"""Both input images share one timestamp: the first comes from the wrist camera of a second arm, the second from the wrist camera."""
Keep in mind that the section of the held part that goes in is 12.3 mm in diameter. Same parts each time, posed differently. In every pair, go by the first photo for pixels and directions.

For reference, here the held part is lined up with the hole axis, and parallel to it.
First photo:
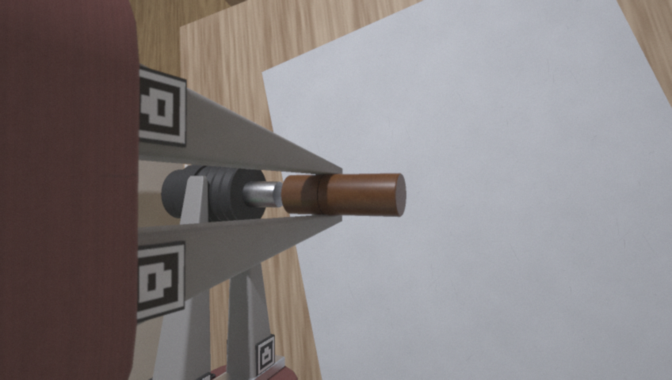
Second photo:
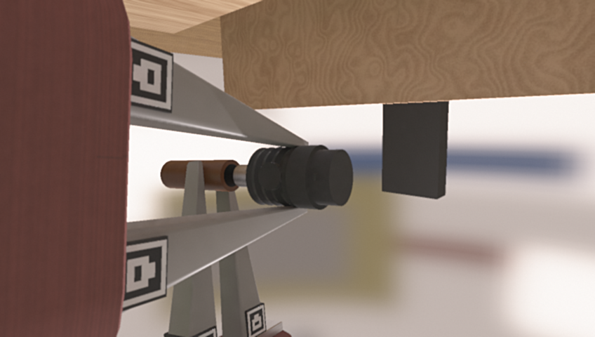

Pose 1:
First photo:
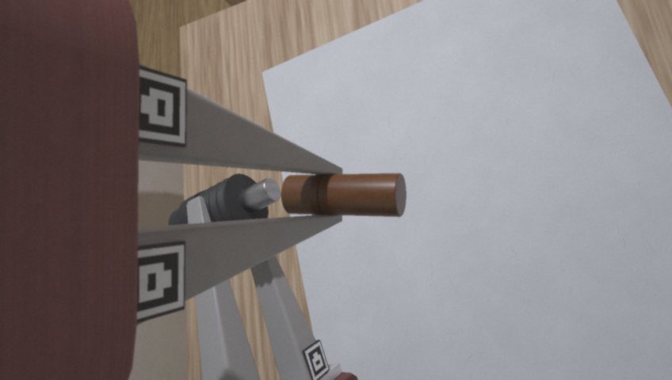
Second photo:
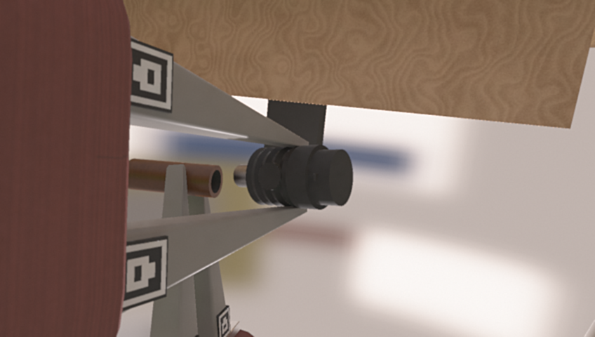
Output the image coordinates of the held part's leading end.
(273, 189)
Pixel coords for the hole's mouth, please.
(291, 194)
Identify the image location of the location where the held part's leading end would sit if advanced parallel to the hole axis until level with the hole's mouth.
(296, 189)
